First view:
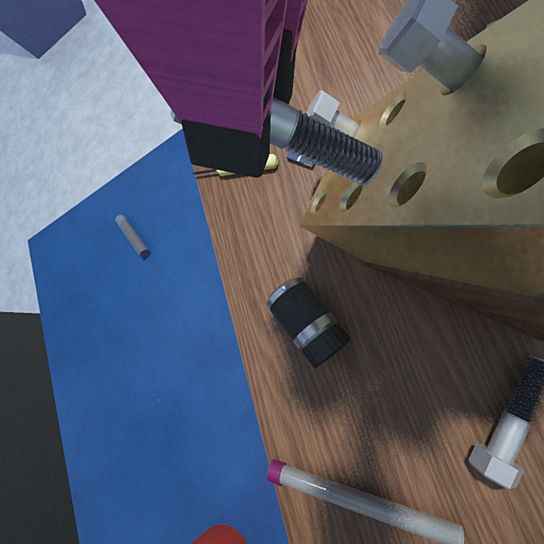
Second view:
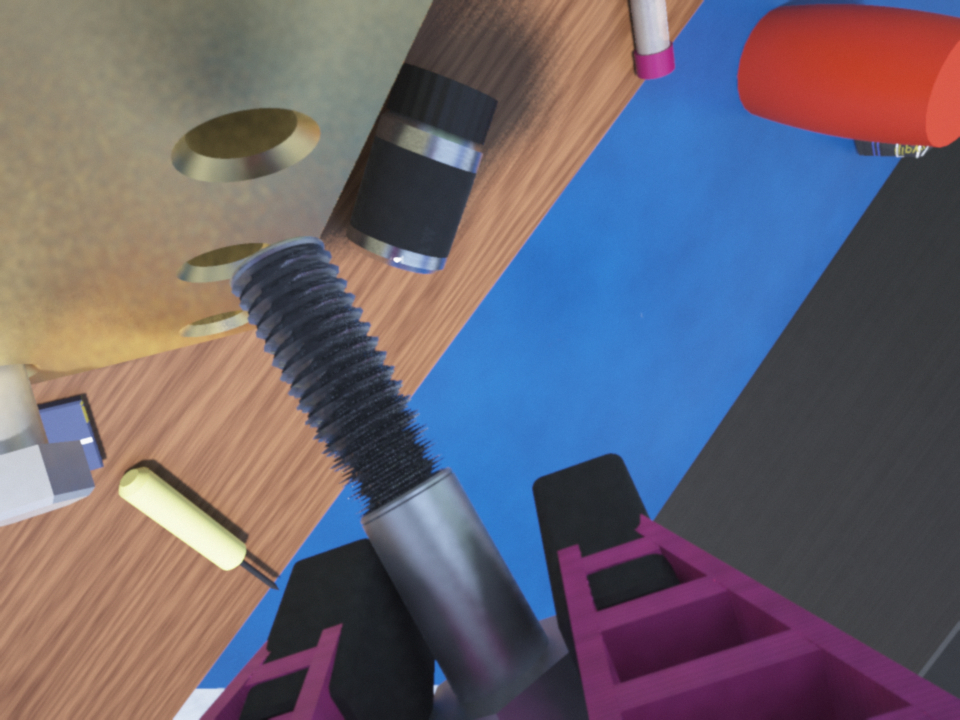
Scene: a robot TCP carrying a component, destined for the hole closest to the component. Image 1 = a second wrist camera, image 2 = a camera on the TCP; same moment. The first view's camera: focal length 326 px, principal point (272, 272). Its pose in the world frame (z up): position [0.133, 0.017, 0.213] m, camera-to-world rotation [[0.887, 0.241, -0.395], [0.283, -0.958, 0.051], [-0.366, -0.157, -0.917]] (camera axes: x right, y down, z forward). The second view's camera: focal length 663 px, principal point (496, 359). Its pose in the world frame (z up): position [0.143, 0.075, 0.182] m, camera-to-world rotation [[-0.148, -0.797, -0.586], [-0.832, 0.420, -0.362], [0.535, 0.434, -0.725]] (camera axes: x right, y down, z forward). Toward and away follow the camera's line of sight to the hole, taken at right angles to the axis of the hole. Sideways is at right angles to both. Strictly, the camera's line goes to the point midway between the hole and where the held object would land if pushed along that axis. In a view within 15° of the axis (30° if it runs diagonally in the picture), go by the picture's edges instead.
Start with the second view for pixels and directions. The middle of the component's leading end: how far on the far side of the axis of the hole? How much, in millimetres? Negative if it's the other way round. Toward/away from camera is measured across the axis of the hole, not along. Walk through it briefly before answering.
The second view: tip at (276, 262), hole at (248, 148)
The first view: tip at (370, 168), hole at (406, 185)
Let g be the gap along the axis, d the offset away from the second view's camera, and s the offset to the right in the second view
s ≈ -1.2 mm
In the second view it looks 12.6 mm out along the axis: 0.9 g + 0.44 d = 12.6
In the first view it looks 1.4 mm across the axis (down is positive): 0.6 d + 0.8 s = 1.4
Solving: g = 12.1 mm, d = 3.9 mm
Answer: 3.9
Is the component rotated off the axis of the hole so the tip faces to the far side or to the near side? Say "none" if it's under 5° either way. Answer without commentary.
none
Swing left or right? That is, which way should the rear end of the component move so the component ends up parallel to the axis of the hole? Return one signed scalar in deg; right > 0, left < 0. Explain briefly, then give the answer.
Tip at (276, 262)
50 mm back along its center line: (493, 650)
If it were straight, that would be at (419, 682)
The difference has a component of 79.4 px right
At about 9.31 px/mm, that's 79.4 / 9.31 = 8.5 mm
Its rear end leans asin(8.5 / 50) = 10° that way, so its tip points left
Answer: -10
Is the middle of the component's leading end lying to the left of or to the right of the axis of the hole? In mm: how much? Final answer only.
1.2 mm left
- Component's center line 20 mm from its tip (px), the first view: (319, 143)
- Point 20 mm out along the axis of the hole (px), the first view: (357, 153)
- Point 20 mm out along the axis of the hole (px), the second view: (306, 316)
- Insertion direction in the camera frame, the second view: [-0.34, -0.94, 0.06]
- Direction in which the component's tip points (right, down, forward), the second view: [-0.50, -0.86, 0.08]
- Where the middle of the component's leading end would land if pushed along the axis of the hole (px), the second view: (243, 165)
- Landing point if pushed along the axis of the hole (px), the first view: (398, 185)
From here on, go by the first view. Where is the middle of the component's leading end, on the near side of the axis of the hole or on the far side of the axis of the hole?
Far side
